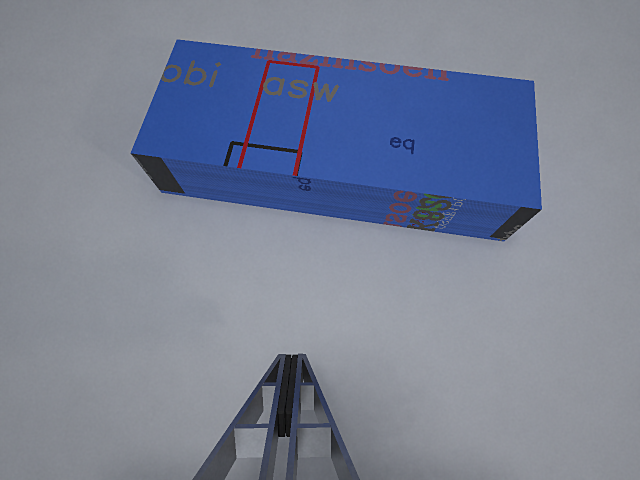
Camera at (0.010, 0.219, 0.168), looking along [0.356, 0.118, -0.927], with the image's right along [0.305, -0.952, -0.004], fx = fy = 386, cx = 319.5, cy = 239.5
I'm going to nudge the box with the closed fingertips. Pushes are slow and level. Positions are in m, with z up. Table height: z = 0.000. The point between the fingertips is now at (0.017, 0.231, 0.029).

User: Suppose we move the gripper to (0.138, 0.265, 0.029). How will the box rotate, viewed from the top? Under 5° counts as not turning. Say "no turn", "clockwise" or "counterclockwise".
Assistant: clockwise

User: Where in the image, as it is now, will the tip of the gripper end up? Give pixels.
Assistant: (309, 80)

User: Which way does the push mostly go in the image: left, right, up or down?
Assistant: up
